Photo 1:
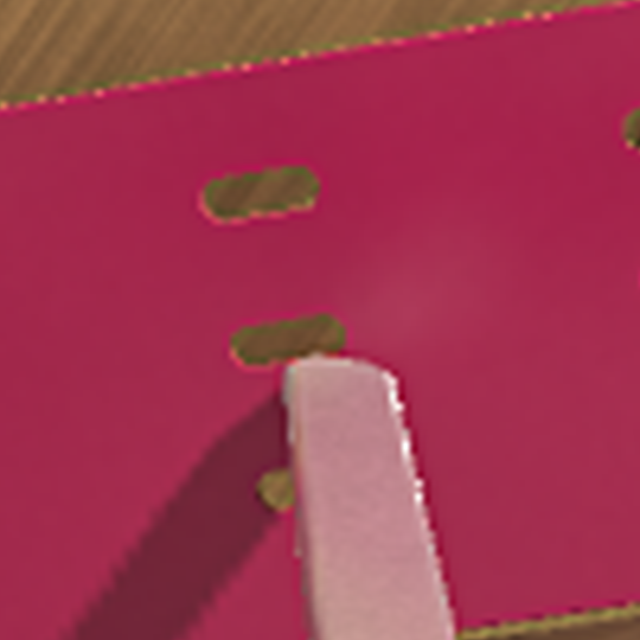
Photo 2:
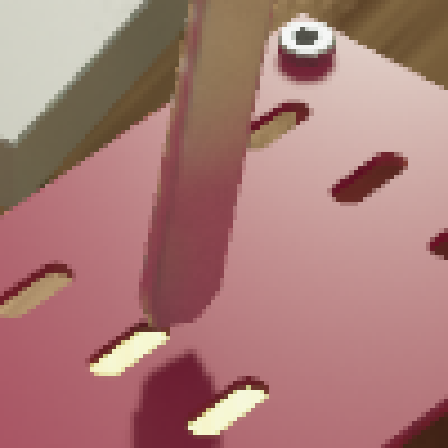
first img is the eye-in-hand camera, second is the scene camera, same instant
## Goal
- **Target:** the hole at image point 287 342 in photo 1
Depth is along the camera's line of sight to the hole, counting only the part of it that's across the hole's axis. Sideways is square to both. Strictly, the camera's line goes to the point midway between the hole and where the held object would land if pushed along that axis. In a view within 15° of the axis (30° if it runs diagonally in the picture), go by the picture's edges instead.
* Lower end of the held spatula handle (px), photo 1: (336, 367)
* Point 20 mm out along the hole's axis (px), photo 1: (261, 397)
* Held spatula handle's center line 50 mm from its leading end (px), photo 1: (374, 593)
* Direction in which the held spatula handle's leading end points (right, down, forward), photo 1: [-0.10, -0.23, 0.97]
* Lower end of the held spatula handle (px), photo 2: (174, 319)
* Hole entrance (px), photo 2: (129, 346)
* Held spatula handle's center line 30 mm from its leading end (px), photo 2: (214, 101)
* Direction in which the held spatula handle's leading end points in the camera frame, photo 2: [-0.09, 0.83, 0.54]
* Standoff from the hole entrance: 0.0026 m
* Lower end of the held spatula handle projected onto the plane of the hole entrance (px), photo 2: (174, 337)
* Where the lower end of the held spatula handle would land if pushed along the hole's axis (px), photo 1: (339, 360)
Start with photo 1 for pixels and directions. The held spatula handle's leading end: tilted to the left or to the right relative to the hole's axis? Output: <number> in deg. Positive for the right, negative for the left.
-9
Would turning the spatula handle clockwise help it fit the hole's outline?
No.
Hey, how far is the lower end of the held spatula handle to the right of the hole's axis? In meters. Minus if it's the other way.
0.0052
